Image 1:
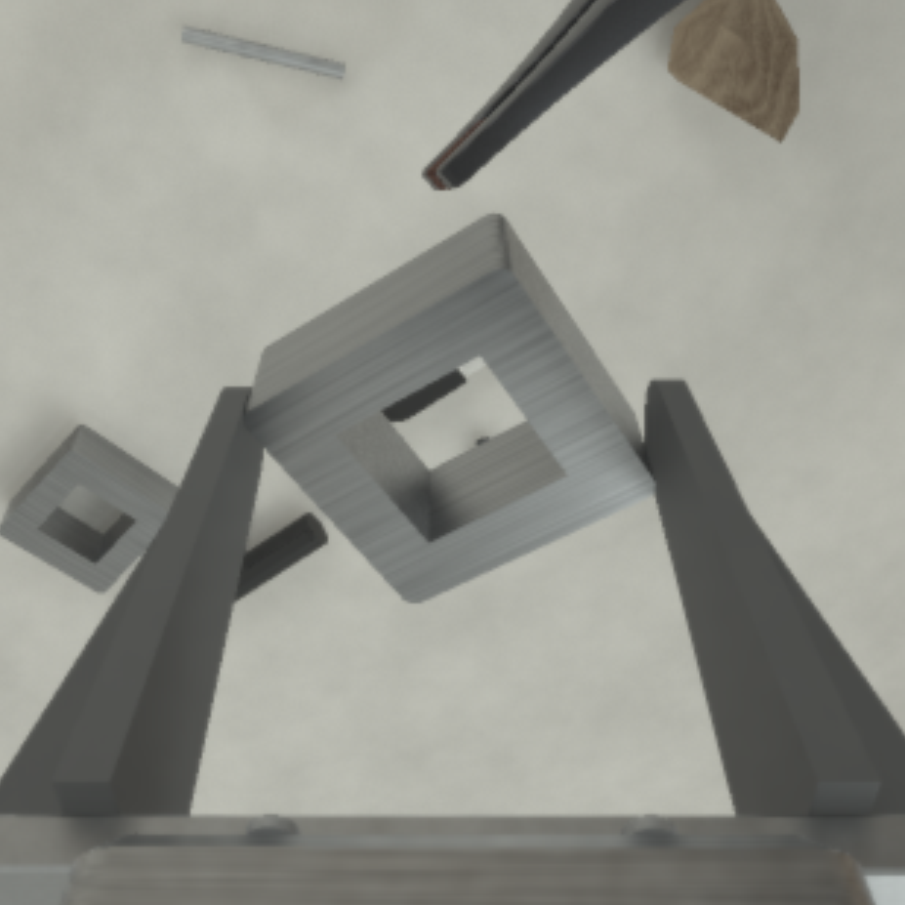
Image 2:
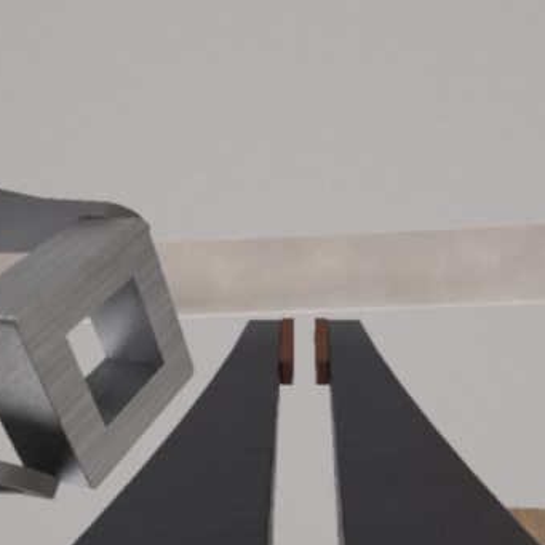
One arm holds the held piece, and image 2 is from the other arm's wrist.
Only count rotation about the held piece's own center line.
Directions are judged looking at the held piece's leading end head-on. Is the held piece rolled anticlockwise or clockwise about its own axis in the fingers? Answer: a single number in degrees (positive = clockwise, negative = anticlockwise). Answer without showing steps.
32
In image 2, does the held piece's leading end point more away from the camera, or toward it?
Toward
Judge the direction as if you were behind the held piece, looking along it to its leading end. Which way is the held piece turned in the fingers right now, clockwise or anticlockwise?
Anticlockwise
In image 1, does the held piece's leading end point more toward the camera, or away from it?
Away
